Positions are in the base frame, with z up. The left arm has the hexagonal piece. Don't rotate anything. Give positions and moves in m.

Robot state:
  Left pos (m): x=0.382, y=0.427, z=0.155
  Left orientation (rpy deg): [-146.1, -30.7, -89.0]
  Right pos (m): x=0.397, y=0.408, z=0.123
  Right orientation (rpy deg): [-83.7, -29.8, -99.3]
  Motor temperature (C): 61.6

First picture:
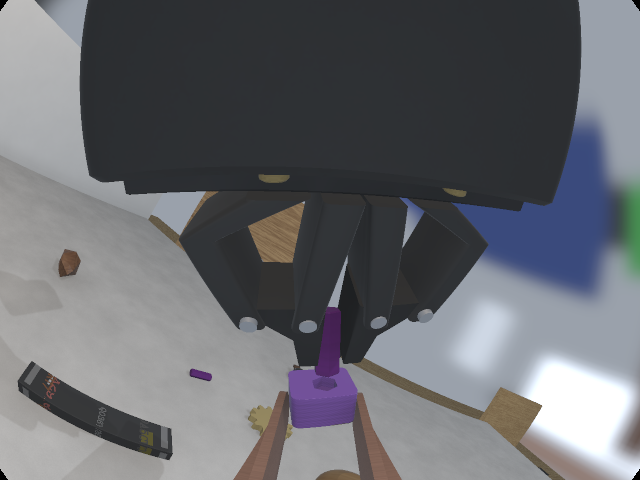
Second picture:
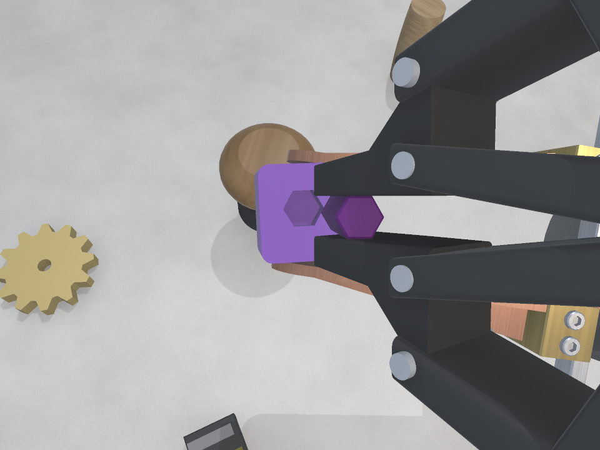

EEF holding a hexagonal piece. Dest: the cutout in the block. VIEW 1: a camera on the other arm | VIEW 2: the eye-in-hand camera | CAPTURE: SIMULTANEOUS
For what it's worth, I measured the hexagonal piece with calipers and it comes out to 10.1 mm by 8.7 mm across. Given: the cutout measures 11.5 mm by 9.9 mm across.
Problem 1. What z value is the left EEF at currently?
0.155 m

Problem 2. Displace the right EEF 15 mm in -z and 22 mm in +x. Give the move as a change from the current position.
x=0.022, y=0.000, z=-0.015
